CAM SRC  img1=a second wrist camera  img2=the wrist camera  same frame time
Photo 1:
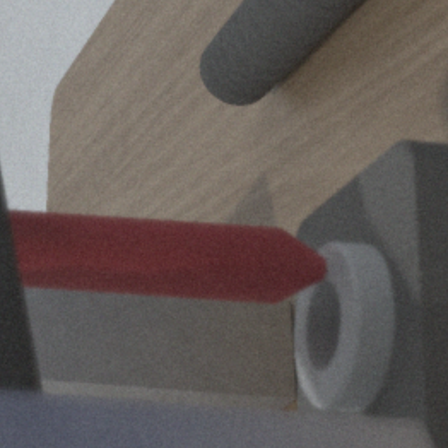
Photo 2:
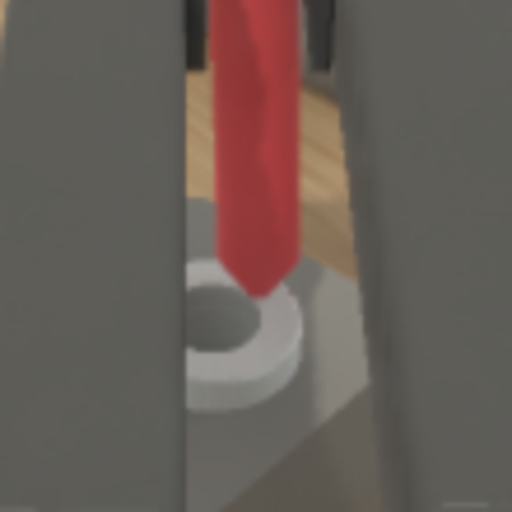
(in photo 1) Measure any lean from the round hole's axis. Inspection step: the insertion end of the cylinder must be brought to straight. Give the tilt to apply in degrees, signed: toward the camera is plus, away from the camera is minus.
-3°
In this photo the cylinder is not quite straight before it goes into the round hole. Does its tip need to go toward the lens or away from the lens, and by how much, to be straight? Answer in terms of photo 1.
Away from the lens, 3°
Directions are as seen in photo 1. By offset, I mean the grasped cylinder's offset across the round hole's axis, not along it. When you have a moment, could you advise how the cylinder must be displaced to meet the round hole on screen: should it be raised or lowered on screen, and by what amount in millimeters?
Lowered, 5.8 mm
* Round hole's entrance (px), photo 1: (322, 325)
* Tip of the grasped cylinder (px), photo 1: (323, 268)
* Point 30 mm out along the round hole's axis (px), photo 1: (36, 302)
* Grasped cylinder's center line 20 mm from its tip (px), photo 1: (131, 256)
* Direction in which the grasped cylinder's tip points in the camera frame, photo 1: [1.00, 0.07, -0.01]
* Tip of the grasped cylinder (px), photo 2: (259, 291)
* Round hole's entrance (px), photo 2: (211, 318)
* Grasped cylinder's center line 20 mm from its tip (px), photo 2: (256, 123)
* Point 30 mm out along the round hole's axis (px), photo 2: (215, 63)
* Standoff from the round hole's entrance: 0.2 mm
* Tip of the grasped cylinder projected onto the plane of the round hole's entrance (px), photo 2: (259, 293)
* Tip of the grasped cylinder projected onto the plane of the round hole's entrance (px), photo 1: (325, 268)
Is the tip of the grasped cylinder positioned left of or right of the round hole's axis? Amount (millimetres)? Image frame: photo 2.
4.5 mm right
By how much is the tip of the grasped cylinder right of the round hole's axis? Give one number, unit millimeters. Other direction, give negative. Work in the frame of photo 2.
4.5
